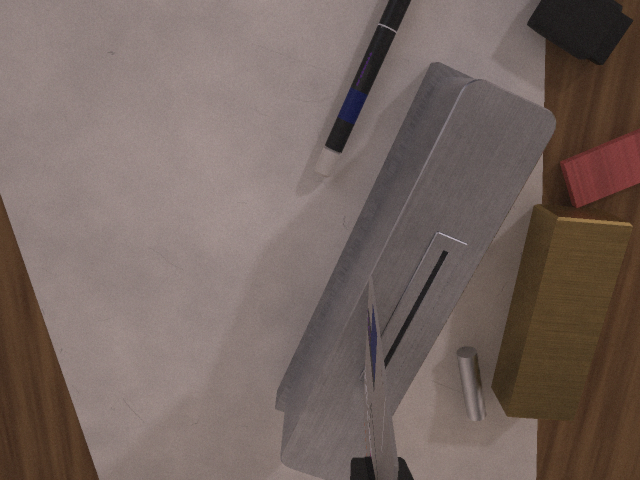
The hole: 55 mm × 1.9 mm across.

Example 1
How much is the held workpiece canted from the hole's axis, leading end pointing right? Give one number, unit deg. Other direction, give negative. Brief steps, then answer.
Leading end at (367, 342)
50 mm back along its center line: (376, 440)
If it were straight, that would be at (384, 436)
The difference has a component of 8.8 px left
At about 3.62 px/mm, that's 8.8 / 3.62 = 2.4 mm
Its back end leans asin(2.4 / 50) = 3° that way, so its leading end points right
Answer: 3

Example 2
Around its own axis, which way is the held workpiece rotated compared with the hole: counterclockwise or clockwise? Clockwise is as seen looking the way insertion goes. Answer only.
counterclockwise

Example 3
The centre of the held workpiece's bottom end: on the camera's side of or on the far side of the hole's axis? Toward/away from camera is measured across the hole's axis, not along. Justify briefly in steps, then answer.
Leading end at (367, 342), hole at (411, 316)
Gap along the axis ≈ 2.2 mm
Pushed straight in, it lands at (366, 338)
Its miss has a component of 11.1 px away from the camera
Scale that way ≈ 2.38 px/mm
Offset = 11.1 / 2.38 = 4.7 mm
Answer: far side
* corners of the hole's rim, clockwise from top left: (443, 251), (448, 253), (382, 375), (377, 373)
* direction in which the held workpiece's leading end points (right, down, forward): [0.04, -0.35, 0.94]
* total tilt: 3°
